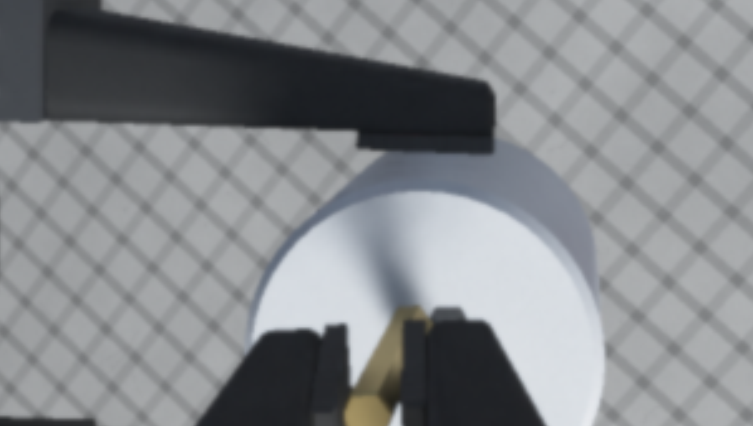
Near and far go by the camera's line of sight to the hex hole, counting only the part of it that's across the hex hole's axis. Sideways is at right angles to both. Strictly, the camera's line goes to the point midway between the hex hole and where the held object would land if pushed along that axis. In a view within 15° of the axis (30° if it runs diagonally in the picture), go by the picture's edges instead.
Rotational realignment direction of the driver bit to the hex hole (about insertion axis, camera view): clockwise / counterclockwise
clockwise
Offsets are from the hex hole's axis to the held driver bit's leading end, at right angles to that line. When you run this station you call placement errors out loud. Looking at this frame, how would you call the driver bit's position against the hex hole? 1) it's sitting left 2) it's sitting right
1
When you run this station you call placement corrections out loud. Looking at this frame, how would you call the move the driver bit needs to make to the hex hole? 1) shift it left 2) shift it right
2
